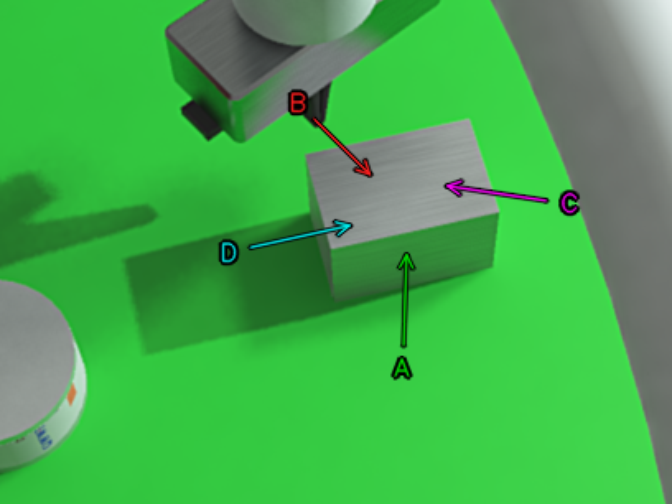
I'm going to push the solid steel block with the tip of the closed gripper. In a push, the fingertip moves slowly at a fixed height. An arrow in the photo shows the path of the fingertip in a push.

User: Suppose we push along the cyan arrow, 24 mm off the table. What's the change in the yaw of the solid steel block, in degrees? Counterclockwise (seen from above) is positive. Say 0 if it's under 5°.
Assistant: 0
